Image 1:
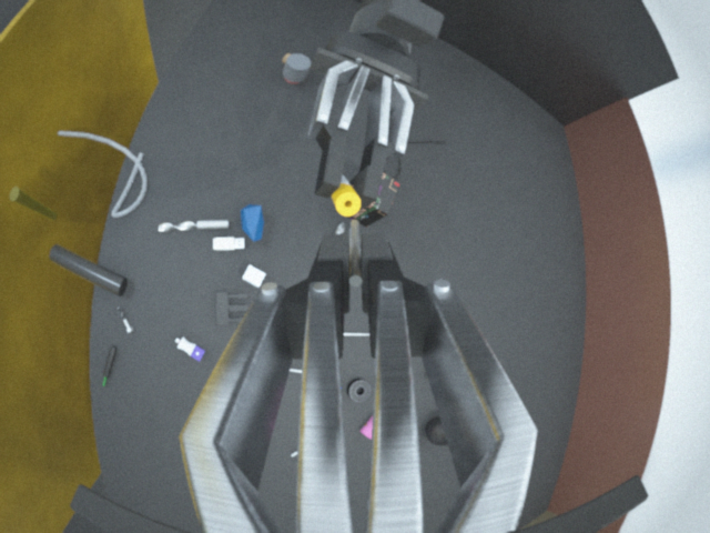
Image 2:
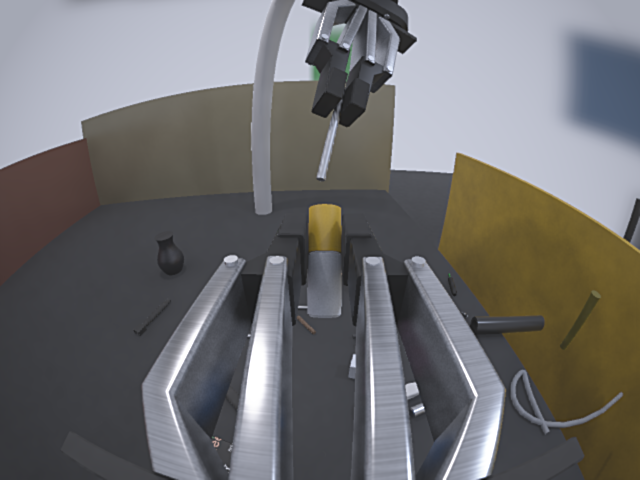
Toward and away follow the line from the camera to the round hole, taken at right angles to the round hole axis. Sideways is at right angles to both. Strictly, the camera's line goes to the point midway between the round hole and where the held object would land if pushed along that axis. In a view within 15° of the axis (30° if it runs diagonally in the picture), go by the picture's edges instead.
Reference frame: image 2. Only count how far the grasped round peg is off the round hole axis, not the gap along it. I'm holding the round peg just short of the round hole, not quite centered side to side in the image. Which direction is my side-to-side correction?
Rightward.

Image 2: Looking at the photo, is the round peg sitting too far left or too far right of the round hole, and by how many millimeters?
Too far left, 2.3 mm

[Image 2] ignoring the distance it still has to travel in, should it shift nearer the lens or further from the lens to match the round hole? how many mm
nearer the lens, 5.0 mm

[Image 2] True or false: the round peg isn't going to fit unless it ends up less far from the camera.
True

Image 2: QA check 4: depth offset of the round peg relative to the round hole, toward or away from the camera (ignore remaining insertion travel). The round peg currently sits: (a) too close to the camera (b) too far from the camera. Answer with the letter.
b

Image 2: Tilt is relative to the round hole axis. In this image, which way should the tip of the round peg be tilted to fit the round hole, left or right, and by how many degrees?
Right, 11.8 degrees

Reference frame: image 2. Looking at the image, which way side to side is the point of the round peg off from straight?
Left

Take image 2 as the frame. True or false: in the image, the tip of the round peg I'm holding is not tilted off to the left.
False
